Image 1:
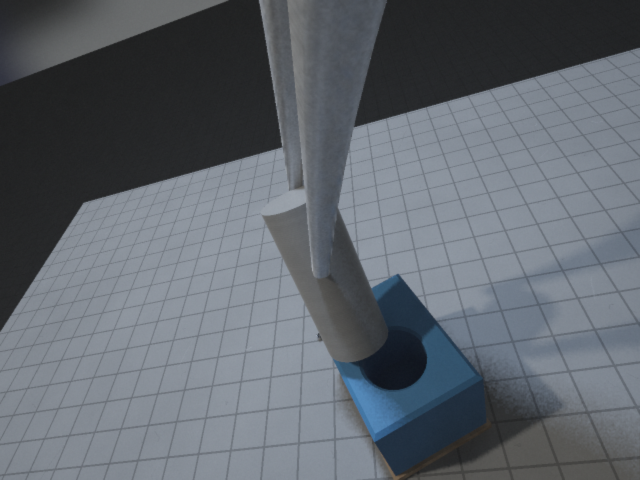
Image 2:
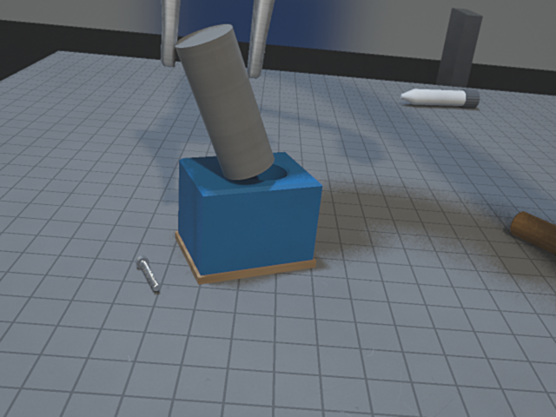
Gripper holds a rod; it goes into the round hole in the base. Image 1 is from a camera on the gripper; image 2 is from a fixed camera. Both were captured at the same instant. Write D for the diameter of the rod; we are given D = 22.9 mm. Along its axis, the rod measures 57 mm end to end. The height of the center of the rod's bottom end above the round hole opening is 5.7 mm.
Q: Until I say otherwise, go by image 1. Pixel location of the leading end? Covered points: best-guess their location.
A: [357, 339]
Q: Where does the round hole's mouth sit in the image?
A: [393, 357]
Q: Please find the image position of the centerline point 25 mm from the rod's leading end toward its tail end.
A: [332, 282]
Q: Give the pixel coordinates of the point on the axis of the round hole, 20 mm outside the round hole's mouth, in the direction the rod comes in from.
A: [381, 326]
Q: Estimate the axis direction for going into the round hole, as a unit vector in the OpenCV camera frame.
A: [0.30, 0.67, 0.67]
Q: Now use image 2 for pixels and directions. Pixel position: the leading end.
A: [248, 165]
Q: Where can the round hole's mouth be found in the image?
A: [262, 169]
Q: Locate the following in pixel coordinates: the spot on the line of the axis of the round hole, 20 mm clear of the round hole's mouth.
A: [265, 126]
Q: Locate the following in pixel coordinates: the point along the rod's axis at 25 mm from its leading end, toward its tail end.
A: [230, 112]
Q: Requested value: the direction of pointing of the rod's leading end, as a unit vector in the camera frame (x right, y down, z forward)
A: [0.27, 0.82, 0.51]
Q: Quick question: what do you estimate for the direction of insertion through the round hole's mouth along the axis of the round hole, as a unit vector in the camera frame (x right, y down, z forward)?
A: [-0.09, 0.90, 0.43]
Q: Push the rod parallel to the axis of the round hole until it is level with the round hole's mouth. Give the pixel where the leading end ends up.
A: [247, 177]
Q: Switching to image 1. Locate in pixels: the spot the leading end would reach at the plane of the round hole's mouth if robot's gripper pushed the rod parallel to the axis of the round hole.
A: [361, 347]
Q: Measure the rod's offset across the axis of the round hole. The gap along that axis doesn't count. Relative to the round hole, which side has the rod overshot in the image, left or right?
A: Left
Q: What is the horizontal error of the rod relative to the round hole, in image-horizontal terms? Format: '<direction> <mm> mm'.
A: left 9.2 mm
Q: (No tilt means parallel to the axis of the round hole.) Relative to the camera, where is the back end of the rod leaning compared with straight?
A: Away from the camera
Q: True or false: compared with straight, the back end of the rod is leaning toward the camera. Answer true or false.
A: false
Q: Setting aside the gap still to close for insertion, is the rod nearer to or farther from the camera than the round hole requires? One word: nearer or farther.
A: farther
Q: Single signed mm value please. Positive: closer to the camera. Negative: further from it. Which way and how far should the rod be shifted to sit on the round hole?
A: 8.6
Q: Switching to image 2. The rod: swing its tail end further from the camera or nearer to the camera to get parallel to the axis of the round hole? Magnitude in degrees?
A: further, 6°
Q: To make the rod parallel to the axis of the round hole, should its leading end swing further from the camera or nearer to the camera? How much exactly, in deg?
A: nearer, 6°
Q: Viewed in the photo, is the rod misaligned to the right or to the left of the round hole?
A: Left
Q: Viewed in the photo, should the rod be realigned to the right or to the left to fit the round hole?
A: Right
